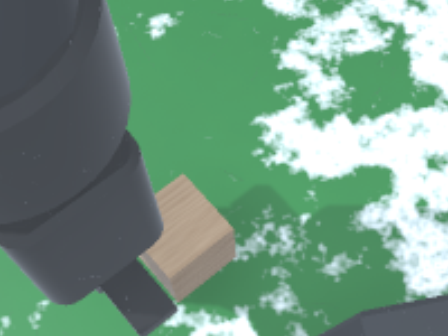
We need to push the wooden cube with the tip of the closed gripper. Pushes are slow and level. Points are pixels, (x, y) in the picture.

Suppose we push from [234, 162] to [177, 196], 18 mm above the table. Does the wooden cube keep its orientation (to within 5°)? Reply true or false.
false

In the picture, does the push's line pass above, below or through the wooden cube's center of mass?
Above it

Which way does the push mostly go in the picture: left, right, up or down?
left
